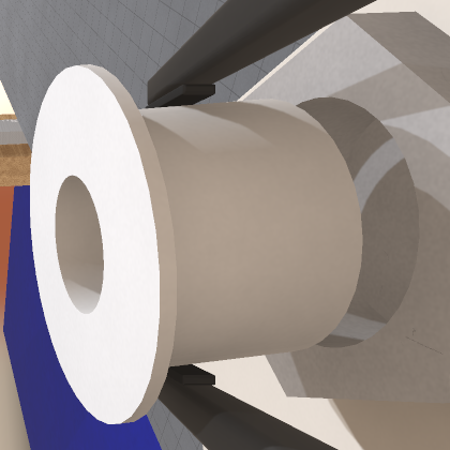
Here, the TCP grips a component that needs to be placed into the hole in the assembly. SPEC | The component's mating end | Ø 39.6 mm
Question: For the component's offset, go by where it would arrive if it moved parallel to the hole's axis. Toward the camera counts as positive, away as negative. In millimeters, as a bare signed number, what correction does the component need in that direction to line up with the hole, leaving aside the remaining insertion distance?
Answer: -2.4

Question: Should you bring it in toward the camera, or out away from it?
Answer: Out away from it

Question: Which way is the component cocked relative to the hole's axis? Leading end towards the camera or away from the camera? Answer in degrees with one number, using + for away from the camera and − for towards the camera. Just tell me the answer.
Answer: 3

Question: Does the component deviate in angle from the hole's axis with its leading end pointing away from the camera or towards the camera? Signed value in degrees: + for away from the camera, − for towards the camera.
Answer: 3

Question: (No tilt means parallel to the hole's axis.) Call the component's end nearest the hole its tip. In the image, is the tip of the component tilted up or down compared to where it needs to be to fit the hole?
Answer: up

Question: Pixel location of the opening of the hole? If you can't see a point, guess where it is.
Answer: (312, 223)

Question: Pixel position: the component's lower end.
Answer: (261, 225)

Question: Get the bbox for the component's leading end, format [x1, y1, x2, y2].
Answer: [194, 99, 362, 350]

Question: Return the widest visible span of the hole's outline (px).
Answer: 250 px

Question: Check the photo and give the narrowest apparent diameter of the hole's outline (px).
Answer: 175 px

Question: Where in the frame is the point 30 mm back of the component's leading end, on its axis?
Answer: (78, 244)

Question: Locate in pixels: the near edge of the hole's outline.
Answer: (418, 217)

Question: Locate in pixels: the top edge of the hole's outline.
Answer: (305, 100)

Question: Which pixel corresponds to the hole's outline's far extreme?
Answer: (243, 226)

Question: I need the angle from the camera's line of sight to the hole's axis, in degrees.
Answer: 55°

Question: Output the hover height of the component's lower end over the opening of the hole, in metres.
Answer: 0.0102 m

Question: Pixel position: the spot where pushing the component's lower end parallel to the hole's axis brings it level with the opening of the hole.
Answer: (323, 222)

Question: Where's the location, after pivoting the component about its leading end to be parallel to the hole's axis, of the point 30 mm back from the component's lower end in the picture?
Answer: (75, 234)
